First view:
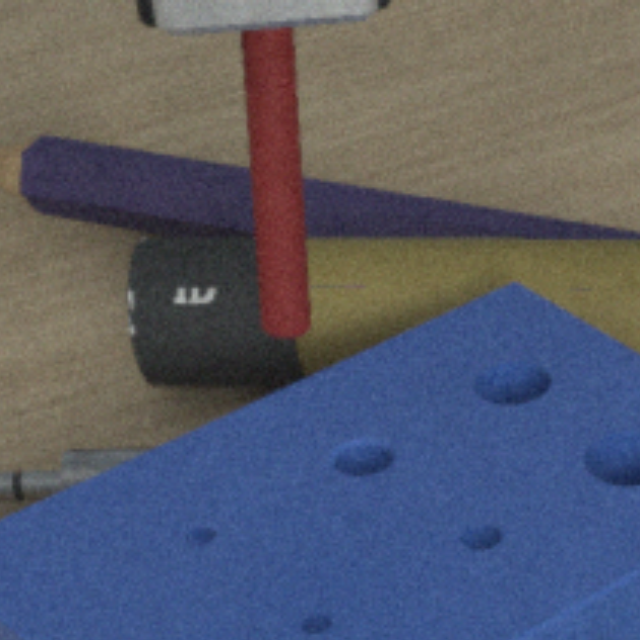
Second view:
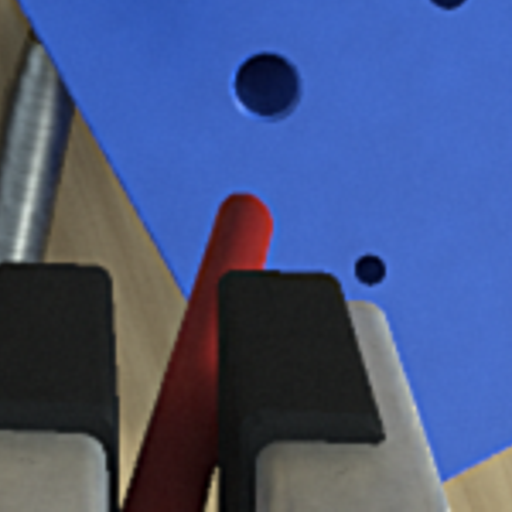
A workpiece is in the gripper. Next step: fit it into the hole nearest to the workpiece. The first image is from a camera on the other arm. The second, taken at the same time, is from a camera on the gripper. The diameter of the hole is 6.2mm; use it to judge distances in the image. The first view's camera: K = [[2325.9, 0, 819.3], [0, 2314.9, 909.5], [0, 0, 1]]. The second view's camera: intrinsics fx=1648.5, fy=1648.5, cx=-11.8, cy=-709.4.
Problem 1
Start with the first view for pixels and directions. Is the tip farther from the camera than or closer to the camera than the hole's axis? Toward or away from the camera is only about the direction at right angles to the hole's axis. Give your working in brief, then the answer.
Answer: The first view: tip at (287, 333), hole at (362, 456)
The second view: tip at (245, 219), hole at (266, 87)
Let g be the gap along the axis, d the offset away from the first view's camera, and s the offset to the right in the first view
s ≈ -5.5 mm
In the first view it looks 13.6 mm out along the axis: 0.83 g + 0.55 d + 0.01 s = 13.6
In the second view it looks -4.8 mm across the axis (right is positive): -0.97 d + 0.25 s = -4.8
Solving: g = 14.1 mm, d = 3.5 mm
Answer: Farther

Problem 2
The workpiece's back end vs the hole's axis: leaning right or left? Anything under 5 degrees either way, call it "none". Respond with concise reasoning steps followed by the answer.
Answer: Tip at (287, 333)
20 mm back along its center line: (274, 137)
If it were straight, that would be at (252, 154)
The difference has a component of 24.5 px right
At about 10.26 px/mm, that's 24.5 / 10.26 = 2.4 mm
Its back end leans asin(2.4 / 20) = 7° that way, so its tip points left
Answer: Right

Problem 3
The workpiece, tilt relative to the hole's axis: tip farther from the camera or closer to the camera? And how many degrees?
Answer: 13 degrees closer
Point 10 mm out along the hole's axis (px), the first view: (348, 376)
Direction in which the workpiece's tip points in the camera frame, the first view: [-0.05, 0.86, 0.51]
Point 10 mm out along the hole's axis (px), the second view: (279, 138)
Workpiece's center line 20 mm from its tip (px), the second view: (216, 323)
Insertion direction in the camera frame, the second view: [0.04, 0.00, 1.00]
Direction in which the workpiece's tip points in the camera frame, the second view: [0.27, 0.12, 0.96]
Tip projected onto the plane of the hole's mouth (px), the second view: (230, 141)
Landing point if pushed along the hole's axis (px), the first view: (308, 445)

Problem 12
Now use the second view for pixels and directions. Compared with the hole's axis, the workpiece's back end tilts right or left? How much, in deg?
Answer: 11 degrees left
